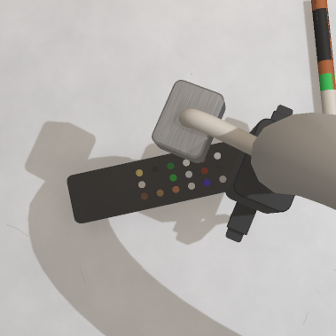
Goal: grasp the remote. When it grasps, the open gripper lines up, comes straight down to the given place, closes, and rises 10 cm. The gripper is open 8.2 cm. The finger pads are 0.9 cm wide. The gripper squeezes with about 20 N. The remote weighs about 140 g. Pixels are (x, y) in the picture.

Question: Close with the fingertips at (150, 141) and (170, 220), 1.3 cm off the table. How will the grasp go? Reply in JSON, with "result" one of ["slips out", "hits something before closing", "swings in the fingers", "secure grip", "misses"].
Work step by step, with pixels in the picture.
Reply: Way in: clear.
The fingers overlap it by 0.7 cm from their tips.
Width at the pads: 4.8 cm
Once gripped, the pads press on it head-on.
Weight: about 140 g
Center of mass: (161, 181), 0.2 cm horizontally from the middle of where it's gripped
The pads can hold that.
Answer: {"result": "secure grip"}
